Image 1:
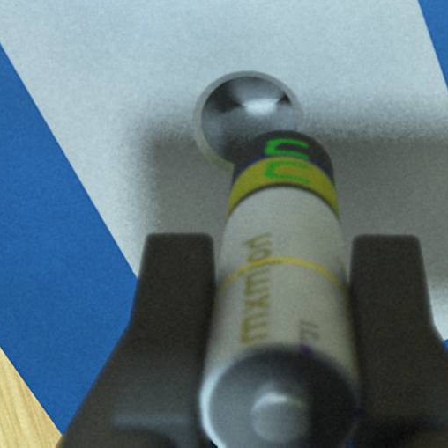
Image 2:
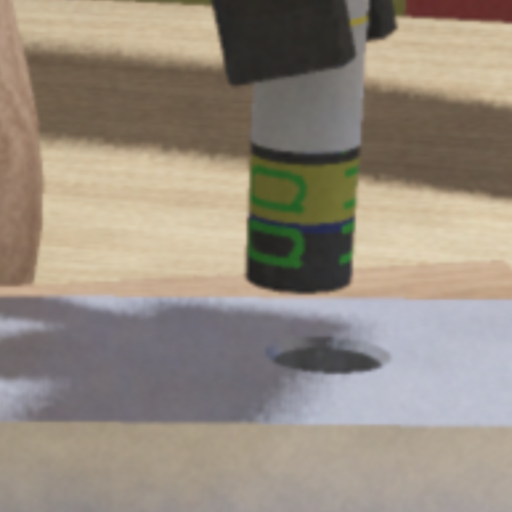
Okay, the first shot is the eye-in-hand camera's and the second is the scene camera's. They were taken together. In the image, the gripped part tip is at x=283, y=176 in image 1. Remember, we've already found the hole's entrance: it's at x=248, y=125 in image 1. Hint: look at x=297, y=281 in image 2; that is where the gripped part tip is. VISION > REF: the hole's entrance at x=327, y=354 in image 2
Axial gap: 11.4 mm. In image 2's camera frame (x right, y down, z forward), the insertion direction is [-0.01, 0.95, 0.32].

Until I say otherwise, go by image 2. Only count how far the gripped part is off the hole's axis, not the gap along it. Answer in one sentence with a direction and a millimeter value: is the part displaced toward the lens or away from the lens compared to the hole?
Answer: It is displaced 4 mm toward the lens.
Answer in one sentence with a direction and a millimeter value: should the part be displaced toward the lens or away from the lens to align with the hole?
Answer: It should be displaced 4 mm away from the lens.
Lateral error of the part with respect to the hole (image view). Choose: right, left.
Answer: Left
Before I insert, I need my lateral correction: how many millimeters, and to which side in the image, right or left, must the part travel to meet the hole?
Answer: 5 mm, right
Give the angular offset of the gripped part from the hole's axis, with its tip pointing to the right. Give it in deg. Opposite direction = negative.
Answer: 0
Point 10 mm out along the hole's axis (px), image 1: x=245, y=150
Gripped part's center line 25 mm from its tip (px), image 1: x=282, y=265
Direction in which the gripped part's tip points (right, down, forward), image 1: [-0.02, -0.45, 0.89]
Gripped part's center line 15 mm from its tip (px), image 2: x=303, y=172
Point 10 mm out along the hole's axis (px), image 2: x=331, y=284
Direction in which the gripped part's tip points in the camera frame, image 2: [-0.01, 0.95, 0.32]
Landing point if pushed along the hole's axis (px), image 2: x=293, y=362
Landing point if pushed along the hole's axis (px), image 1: x=283, y=145
